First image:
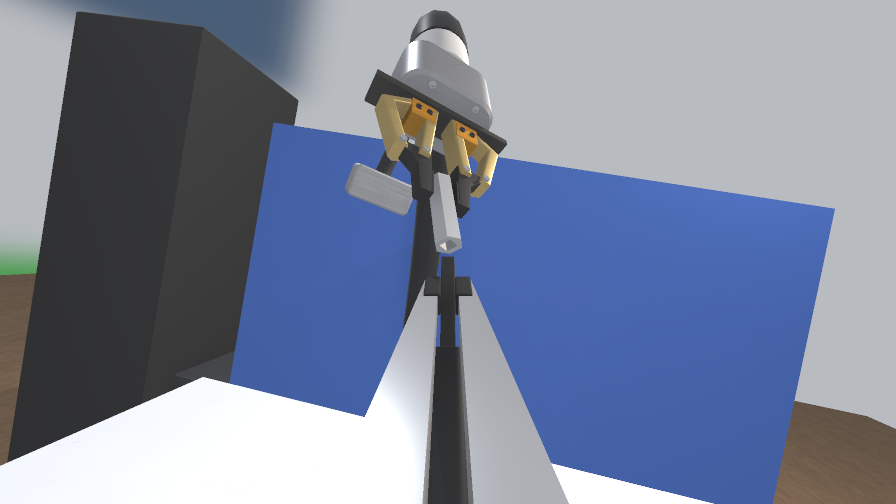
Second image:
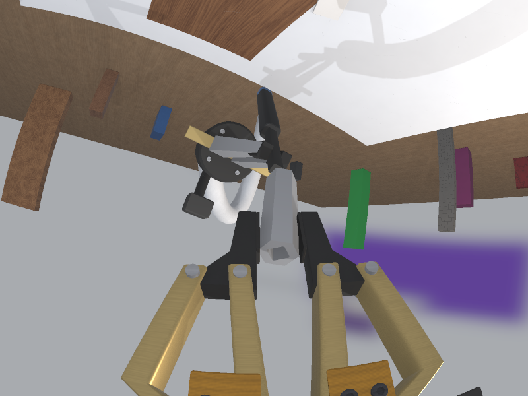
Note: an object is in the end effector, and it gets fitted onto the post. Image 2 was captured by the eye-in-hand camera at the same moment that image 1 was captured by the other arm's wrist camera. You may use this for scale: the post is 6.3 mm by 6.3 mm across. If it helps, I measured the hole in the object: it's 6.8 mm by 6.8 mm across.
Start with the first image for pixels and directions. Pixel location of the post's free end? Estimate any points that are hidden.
[447, 260]
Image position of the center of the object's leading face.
[448, 245]
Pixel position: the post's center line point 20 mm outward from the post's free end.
[447, 230]
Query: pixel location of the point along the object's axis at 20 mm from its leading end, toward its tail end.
[444, 216]
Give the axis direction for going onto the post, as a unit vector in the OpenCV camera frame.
[0.00, 0.77, -0.63]
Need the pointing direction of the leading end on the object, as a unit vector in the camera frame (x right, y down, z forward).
[0.11, 0.80, -0.59]
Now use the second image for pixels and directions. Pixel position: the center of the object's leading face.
[281, 179]
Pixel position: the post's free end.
[276, 170]
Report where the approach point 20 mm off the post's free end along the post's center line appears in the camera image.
[279, 193]
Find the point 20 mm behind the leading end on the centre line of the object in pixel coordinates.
[280, 205]
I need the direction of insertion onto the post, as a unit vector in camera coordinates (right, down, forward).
[-0.04, -0.64, 0.77]
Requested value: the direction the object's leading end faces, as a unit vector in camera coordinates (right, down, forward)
[0.08, -0.62, 0.78]
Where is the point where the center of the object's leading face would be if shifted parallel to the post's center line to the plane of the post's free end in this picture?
[279, 166]
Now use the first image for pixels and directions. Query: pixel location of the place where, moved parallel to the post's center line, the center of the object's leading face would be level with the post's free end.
[448, 263]
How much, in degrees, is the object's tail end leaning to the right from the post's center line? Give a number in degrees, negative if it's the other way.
-7
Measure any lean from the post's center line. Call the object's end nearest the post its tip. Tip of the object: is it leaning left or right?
Right.
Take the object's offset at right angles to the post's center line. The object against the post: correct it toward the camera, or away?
toward the camera
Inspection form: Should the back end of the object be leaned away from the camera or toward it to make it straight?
The back end should be leaned 3° away from the camera.
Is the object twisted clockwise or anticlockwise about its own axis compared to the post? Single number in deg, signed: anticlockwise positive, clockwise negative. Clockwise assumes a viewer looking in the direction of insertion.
-36
